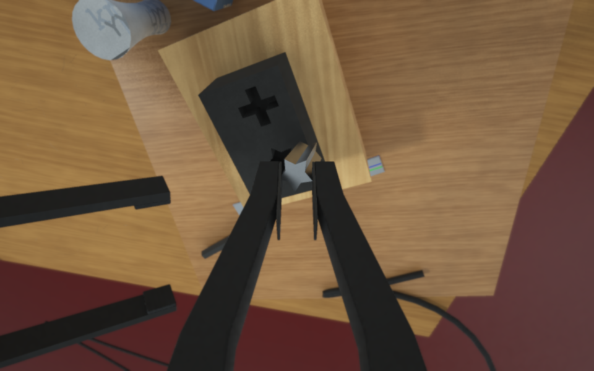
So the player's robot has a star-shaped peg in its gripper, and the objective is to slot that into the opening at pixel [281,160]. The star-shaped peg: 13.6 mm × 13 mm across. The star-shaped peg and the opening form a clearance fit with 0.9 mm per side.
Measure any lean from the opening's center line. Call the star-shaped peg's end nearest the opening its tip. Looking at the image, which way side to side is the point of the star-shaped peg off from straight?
Right

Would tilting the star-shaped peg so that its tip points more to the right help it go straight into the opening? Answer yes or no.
no

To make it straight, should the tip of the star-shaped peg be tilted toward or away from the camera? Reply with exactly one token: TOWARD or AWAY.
TOWARD

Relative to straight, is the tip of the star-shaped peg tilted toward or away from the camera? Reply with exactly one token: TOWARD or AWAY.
AWAY

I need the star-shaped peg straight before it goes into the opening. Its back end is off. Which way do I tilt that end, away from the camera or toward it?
Away from the camera.

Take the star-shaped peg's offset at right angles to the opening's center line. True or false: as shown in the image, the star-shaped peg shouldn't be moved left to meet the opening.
False

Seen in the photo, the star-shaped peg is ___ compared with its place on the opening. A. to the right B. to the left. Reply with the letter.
A

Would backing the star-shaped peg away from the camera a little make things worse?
No
